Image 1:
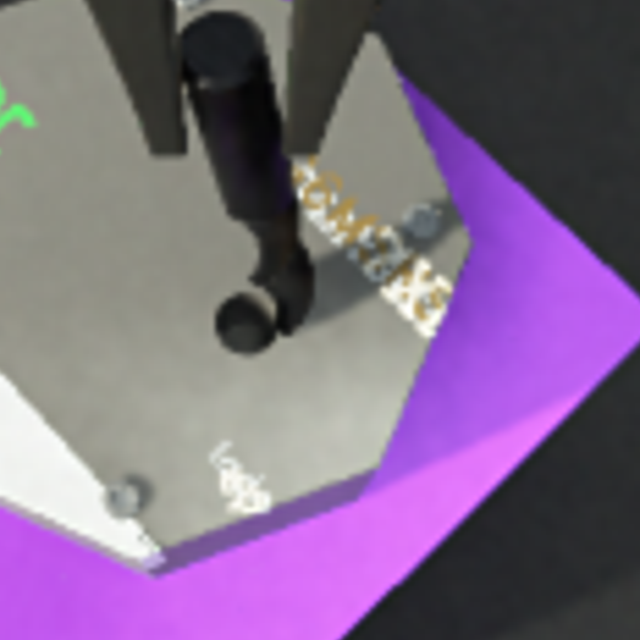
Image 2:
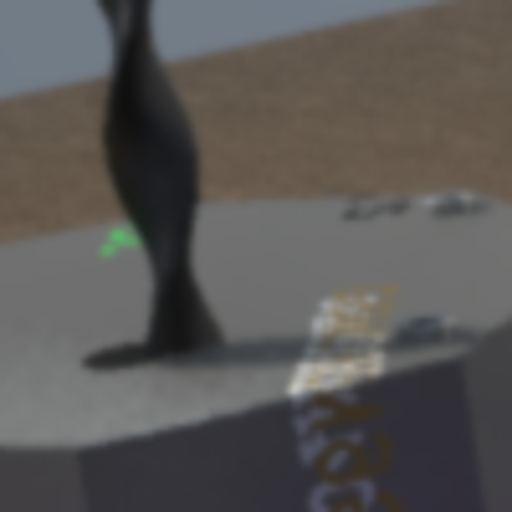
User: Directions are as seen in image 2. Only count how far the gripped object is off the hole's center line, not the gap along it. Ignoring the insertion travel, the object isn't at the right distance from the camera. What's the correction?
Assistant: Move it farther from the camera.
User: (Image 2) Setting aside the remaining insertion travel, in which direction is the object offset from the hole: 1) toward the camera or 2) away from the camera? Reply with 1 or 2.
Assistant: 1
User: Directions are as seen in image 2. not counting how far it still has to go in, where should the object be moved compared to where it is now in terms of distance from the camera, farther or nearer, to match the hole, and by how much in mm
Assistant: farther, 3.8 mm
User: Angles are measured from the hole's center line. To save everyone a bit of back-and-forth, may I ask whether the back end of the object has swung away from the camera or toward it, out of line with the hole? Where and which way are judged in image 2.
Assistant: Away
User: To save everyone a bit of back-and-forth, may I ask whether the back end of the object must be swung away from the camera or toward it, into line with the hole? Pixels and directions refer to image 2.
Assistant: Toward
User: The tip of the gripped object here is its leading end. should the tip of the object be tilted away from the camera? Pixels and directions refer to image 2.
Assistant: yes
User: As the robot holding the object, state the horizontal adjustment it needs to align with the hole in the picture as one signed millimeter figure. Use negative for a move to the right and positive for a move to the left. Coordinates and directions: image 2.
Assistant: +5.5 mm
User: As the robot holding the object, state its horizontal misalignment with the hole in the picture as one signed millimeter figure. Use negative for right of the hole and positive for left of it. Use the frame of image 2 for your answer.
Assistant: -5.5 mm
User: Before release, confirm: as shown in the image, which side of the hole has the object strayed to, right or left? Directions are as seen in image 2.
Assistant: Right
